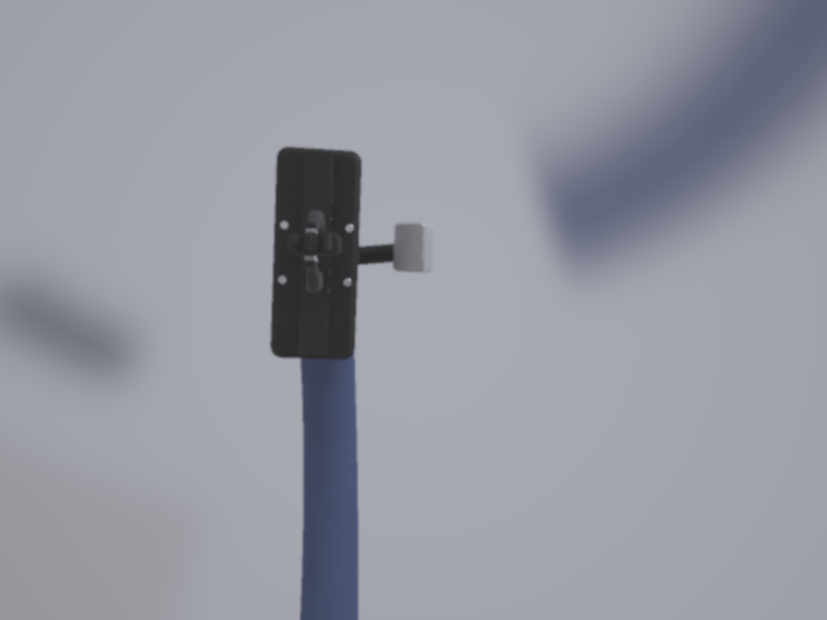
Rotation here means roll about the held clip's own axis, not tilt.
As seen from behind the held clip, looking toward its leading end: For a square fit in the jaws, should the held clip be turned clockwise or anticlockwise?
anticlockwise
